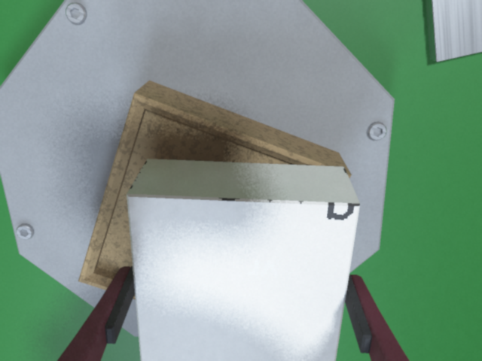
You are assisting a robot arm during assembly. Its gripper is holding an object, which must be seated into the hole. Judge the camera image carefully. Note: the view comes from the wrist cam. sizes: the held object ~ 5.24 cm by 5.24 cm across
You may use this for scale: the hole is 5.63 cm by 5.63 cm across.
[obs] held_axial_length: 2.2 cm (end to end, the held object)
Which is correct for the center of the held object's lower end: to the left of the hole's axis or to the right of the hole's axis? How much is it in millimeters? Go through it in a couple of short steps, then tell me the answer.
Leading end at x=242, y=245, hole at x=207, y=231
Gap along the axis ≈ 3.2 mm
Pushed straight in, it lands at x=242, y=239
Its miss has a component of 36.1 px to the right
Scale that way ≈ 3.38 px/mm
Offset = 36.1 / 3.38 = 10.7 mm
Answer: right, 10.7 mm
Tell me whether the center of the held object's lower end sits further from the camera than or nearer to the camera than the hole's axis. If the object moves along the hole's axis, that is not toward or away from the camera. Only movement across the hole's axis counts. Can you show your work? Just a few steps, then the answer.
Leading end at x=242, y=245, hole at x=207, y=231
Gap along the axis ≈ 3.2 mm
Pushed straight in, it lands at x=242, y=239
Its miss has a component of 4.6 px further from the camera
Scale that way ≈ 2.97 px/mm
Offset = 4.6 / 2.97 = 1.5 mm
Answer: further
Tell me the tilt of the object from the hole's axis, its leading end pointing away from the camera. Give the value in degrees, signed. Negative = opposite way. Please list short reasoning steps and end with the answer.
Leading end at x=242, y=245
20 mm back along its center line: x=239, y=288
If it were straight, that would be at x=241, y=285
The difference has a component of 3.4 px further from the camera
At about 3.35 px/mm, that's 3.4 / 3.35 = 1.0 mm
Its rear end leans asin(1.0 / 20) = 3° that way, so its leading end points nearer to the camera
Answer: -3
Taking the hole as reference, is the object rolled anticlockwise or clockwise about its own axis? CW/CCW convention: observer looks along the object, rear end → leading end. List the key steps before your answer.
Across its leading end, its midline runs from x=152, y=241 to x=332, y=249
Matched to the hole, that would run from x=156, y=215 to x=324, y=273
So it's rolled about 19° anticlockwise
Answer: anticlockwise
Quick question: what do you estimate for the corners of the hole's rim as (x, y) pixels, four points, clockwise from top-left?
x=142, y=110, x=335, y=181, x=260, y=331, x=91, y=276
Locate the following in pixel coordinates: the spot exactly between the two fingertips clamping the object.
x=240, y=276
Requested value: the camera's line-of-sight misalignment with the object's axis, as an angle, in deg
33 deg
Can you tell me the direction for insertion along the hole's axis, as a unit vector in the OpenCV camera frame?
[0.02, -0.37, 0.93]
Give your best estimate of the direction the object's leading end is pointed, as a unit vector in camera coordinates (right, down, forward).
[0.04, -0.42, 0.91]
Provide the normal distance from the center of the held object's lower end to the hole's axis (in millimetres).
10.8 mm
